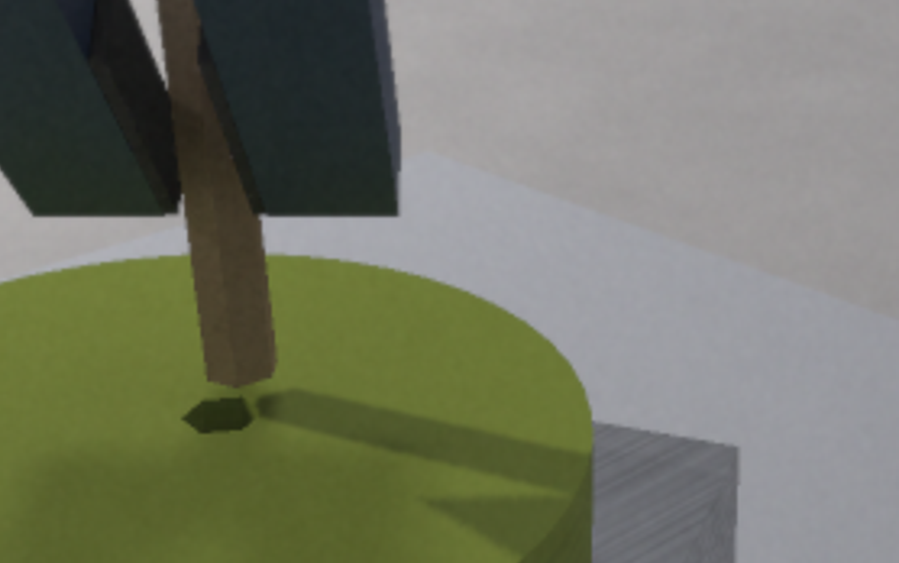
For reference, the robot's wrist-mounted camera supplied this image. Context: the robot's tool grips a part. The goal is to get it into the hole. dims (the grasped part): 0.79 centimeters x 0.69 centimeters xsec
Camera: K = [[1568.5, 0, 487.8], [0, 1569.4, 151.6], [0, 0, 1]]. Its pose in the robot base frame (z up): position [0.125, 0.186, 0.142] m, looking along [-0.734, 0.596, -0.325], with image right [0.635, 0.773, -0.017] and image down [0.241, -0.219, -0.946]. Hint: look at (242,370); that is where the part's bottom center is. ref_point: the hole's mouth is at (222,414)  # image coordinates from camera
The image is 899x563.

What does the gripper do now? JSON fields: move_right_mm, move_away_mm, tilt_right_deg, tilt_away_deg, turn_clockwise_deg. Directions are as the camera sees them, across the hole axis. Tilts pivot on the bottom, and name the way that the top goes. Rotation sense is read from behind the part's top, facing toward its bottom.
{"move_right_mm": -2.5, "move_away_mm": -3.9, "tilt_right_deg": 2, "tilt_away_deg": 0, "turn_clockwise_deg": 22}
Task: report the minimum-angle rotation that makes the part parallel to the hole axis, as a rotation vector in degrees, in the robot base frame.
[-2, 1, 0]
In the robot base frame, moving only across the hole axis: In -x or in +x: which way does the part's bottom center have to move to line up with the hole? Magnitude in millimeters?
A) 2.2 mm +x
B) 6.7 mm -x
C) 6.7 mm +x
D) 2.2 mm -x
A
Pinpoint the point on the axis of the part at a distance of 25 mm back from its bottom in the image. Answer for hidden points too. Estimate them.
(214,145)
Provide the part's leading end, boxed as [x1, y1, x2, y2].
[207, 354, 276, 387]
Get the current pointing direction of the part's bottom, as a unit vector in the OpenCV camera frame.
[0.06, 0.94, 0.33]
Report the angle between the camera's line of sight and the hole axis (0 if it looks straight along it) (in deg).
62°
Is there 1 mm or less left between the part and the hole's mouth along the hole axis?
No
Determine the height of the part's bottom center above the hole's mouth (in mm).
2.9 mm
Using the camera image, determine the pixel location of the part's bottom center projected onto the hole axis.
(220,389)
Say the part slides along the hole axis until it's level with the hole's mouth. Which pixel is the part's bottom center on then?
(244,395)
